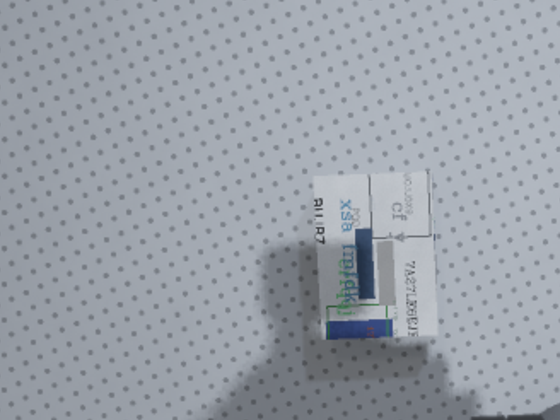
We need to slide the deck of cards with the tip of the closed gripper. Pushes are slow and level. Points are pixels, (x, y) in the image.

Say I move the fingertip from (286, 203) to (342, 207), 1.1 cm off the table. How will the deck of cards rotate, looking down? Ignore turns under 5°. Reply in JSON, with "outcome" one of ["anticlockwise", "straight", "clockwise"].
{"outcome": "clockwise"}
